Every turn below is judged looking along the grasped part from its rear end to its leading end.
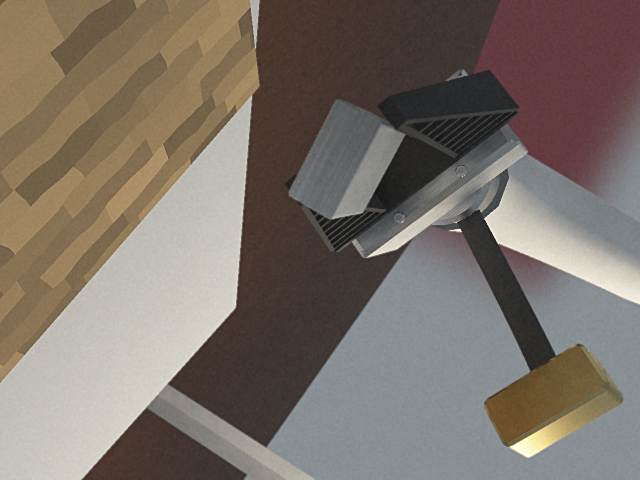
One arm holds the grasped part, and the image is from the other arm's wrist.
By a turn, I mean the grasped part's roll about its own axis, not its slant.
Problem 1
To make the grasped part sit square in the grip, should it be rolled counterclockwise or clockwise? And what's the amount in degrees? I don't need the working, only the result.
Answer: Counterclockwise, 24°
